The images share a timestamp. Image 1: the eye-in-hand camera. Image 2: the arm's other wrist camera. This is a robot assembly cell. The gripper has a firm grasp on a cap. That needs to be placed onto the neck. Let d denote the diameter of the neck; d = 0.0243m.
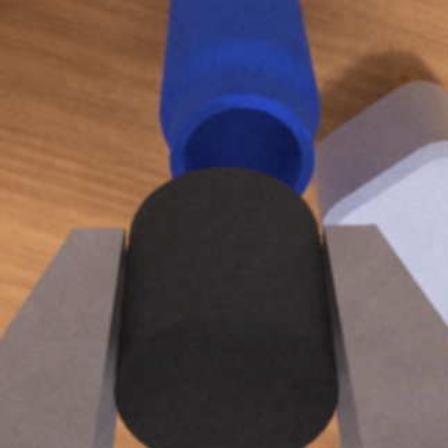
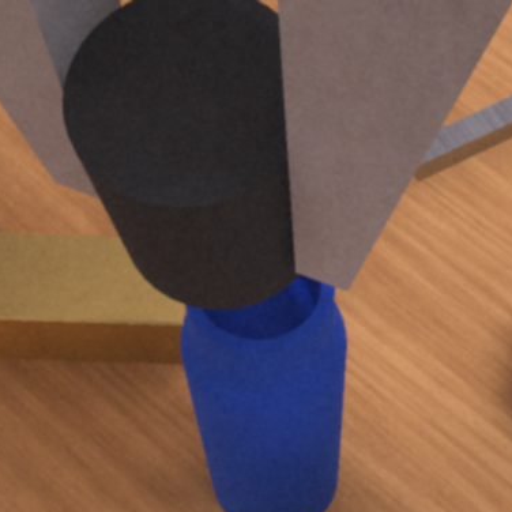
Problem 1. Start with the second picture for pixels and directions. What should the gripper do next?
Swing the cap's back end 4° to the right and 7° away from the viewer, pivoting on its leading end. Move the cap 4 mm to the right and 1 mm away from the viewer. Then slide it straight on.
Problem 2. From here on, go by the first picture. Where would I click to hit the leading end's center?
(224, 243)
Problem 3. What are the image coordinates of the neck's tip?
(242, 162)
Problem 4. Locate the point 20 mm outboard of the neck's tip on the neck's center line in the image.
(245, 223)
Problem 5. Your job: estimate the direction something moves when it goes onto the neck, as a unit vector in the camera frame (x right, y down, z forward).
[0.01, -0.47, 0.88]
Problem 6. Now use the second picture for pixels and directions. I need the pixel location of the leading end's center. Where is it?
(223, 215)
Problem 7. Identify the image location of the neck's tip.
(258, 284)
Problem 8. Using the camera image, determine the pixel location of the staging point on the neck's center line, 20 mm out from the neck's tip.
(252, 212)
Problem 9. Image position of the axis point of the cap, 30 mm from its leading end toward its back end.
(188, 95)
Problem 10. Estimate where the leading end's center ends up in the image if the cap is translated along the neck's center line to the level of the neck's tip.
(233, 291)
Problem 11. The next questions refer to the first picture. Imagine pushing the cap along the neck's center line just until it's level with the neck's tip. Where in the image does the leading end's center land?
(223, 177)
